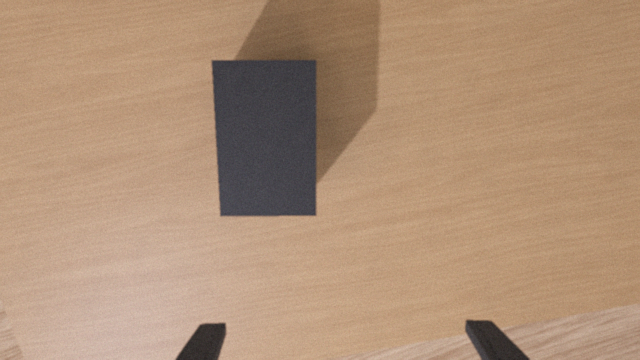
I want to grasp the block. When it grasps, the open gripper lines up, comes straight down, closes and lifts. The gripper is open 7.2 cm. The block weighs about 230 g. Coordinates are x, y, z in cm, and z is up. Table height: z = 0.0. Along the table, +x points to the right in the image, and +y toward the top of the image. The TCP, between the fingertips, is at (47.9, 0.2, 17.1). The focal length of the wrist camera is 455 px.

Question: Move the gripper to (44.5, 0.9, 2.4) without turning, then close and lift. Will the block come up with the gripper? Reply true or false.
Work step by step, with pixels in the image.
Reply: Open fingertips: (213, 183) and (331, 182)
Their height above the table: 2.4 cm
Way in: clear.
The fingers overlap it by 3.8 cm from their tips.
Width at the pads: 5.0 cm
Once gripped, the pads press on it head-on.
Weight: about 230 g
Center of mass: (271, 132), 3.2 cm horizontally from the middle of where it's gripped
The pads can hold that.
Answer: true

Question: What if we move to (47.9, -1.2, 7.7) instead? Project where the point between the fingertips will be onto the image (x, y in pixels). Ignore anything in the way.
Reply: (332, 248)

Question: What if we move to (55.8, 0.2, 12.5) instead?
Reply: (531, 261)
